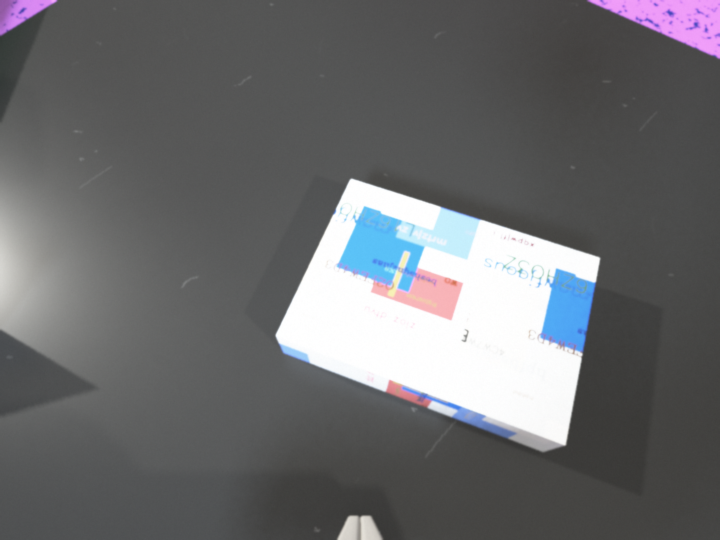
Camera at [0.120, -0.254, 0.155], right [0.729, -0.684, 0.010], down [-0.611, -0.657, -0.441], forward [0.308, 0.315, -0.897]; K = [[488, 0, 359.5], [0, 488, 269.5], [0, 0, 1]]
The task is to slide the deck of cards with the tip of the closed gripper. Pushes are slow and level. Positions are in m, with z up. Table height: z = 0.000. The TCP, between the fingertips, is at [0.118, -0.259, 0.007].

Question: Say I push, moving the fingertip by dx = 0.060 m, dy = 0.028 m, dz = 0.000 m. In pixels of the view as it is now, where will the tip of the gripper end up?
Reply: [436, 316]

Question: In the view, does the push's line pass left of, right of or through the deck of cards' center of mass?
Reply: Through it

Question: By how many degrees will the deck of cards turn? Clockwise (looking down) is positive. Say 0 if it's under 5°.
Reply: 0

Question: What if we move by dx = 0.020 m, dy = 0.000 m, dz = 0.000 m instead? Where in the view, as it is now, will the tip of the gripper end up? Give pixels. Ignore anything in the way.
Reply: [411, 478]

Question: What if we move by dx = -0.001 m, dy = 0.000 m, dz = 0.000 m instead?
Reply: [357, 536]
